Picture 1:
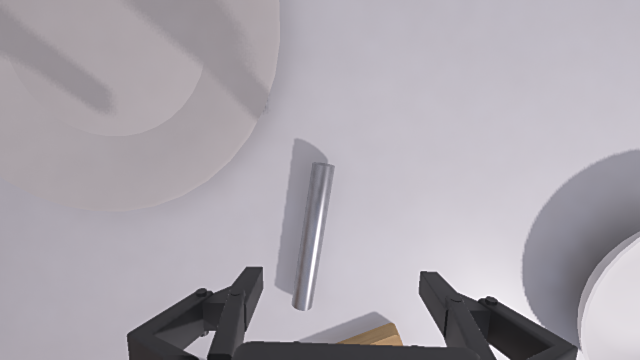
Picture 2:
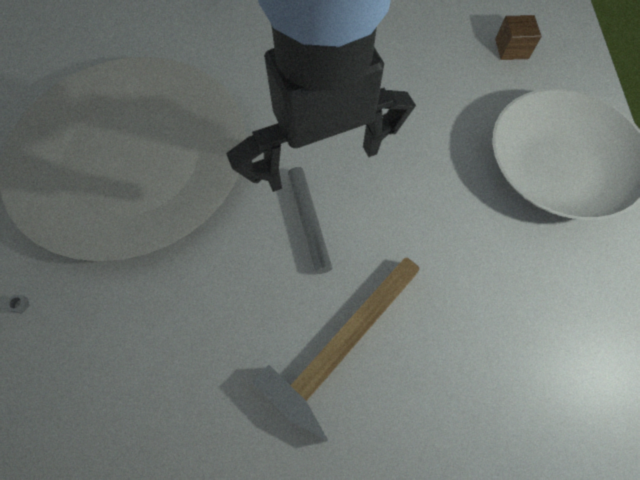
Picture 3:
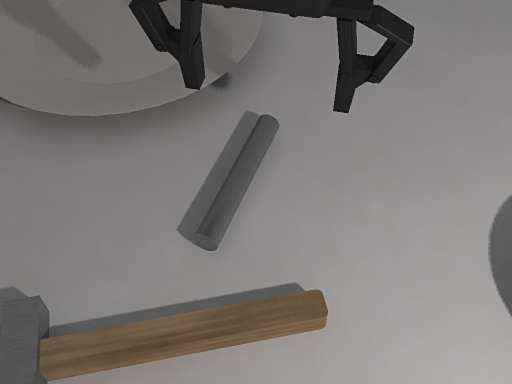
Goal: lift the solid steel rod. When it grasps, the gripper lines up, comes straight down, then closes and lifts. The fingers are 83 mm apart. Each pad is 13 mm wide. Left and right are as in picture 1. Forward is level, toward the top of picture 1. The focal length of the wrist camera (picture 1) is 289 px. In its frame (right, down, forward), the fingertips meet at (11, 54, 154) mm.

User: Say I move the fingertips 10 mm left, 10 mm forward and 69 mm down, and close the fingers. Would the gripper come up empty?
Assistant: Yes.

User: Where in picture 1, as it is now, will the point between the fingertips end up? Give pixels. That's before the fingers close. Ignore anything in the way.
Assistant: (323, 221)

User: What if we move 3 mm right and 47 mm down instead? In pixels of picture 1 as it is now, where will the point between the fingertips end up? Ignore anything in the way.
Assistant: (341, 245)

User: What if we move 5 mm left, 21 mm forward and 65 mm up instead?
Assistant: (335, 325)

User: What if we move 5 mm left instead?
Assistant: (331, 280)

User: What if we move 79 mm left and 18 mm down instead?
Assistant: (207, 263)

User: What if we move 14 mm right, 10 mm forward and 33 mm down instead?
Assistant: (359, 239)

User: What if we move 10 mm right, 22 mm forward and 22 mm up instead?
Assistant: (367, 259)

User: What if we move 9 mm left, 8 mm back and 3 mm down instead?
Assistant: (323, 290)

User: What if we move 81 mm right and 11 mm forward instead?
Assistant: (496, 261)
